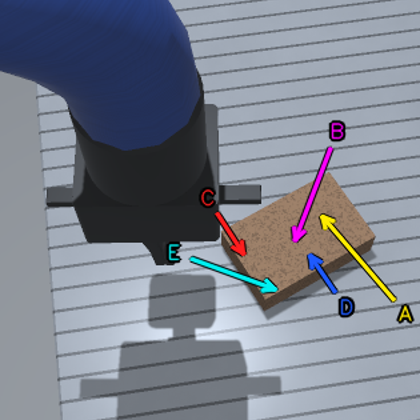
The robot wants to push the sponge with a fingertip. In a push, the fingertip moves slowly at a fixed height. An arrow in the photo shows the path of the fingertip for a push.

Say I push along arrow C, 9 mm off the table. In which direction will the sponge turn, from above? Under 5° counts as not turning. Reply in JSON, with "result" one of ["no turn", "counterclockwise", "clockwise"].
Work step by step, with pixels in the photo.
The push goes from (217, 213) to (243, 253).
In the photo, it goes mostly down.
The center of mass is at (297, 240).
The push's line passes left of the center of mass.
Pushing down, left of the center of mass, turns it counterclockwise.
Answer: {"result": "counterclockwise"}
